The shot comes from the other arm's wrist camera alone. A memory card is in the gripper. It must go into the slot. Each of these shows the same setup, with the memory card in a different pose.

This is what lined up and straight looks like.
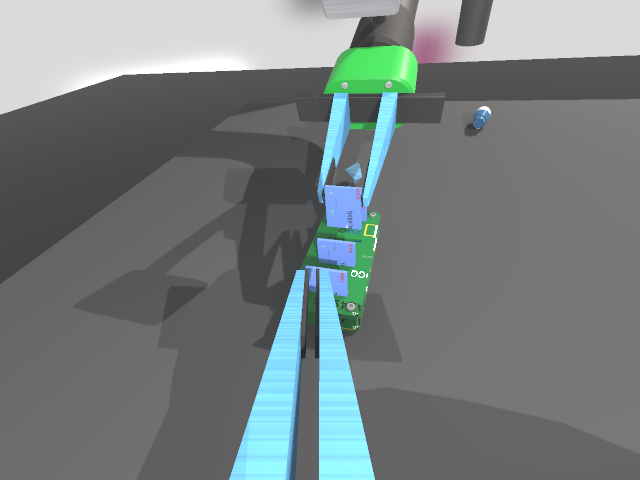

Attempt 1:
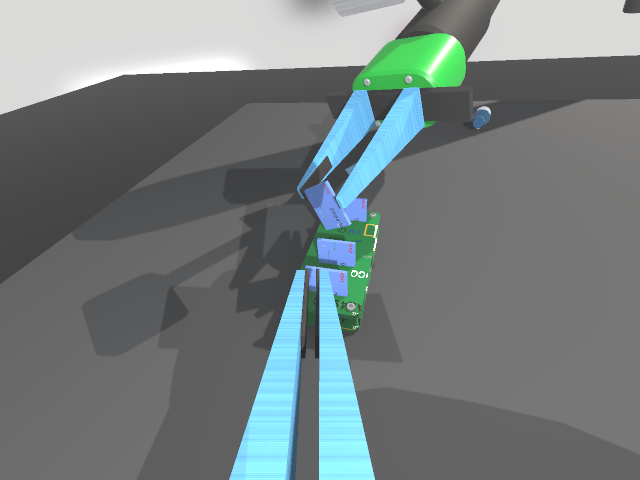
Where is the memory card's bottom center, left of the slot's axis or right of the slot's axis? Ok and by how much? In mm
left, 3.9 mm
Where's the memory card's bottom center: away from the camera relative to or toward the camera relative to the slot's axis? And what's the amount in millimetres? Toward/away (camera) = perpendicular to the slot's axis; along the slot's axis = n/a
toward, 5.1 mm
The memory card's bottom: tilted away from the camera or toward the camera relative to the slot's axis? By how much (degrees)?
toward, 20 degrees
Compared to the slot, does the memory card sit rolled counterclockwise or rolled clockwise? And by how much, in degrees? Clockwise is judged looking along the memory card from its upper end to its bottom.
clockwise, 24 degrees
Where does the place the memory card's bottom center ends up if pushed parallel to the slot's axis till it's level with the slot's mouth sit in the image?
(339, 244)

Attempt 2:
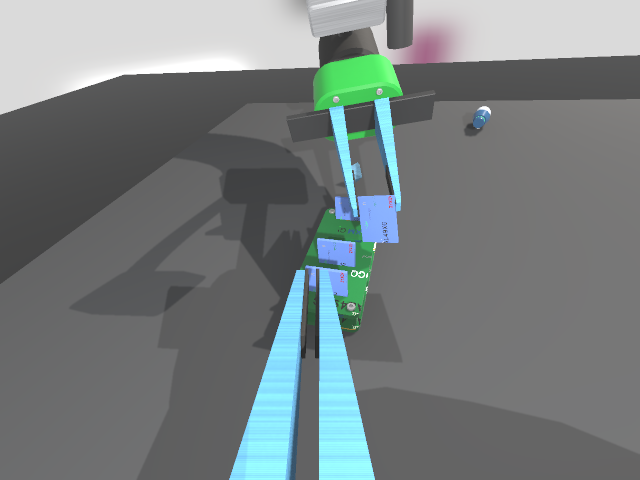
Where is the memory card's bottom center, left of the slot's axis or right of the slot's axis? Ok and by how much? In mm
right, 24.6 mm
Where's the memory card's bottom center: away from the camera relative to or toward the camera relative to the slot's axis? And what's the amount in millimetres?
toward, 9.8 mm
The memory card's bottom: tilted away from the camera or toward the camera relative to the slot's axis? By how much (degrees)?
toward, 16 degrees
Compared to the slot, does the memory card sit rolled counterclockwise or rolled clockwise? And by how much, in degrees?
clockwise, 9 degrees
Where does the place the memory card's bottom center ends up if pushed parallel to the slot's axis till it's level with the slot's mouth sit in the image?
(379, 249)

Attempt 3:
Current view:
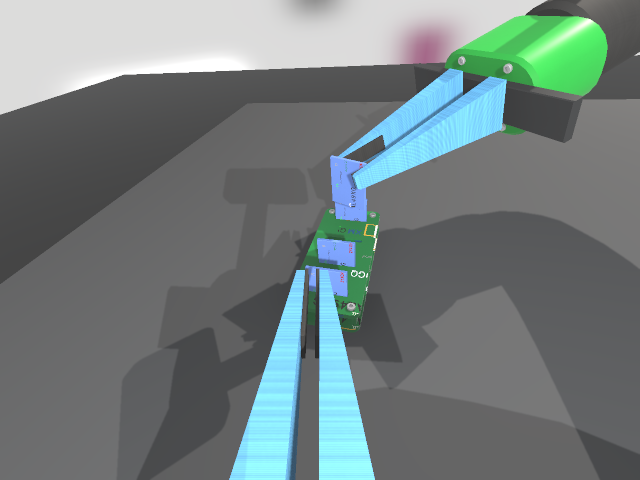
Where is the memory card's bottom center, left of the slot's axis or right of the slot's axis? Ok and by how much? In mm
right, 3.3 mm
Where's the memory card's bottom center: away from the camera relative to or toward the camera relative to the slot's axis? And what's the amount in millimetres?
away, 0.4 mm
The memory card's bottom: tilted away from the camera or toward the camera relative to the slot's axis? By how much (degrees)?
0 degrees
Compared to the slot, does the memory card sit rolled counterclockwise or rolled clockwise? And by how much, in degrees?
clockwise, 20 degrees
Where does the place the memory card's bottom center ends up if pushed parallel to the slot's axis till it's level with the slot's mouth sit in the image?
(349, 238)

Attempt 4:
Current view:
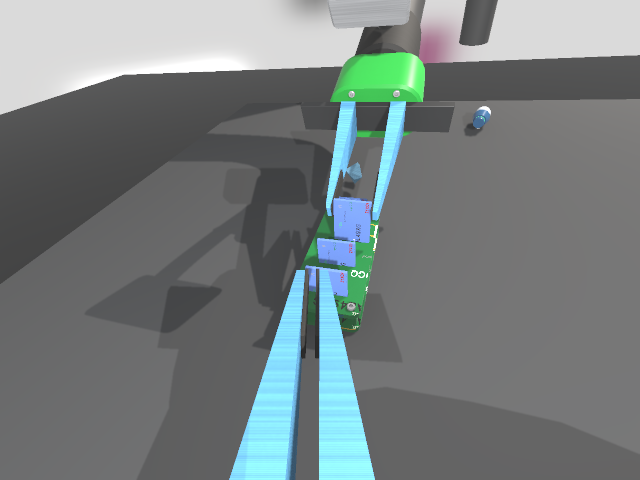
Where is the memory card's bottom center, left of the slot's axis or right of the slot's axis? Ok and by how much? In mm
right, 5.0 mm
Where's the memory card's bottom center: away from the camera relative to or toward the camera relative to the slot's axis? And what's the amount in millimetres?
toward, 7.3 mm
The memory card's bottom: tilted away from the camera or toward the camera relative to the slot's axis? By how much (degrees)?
0 degrees
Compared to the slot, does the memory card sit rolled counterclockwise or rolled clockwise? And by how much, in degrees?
0 degrees
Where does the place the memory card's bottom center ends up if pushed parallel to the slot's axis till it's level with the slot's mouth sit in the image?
(351, 245)
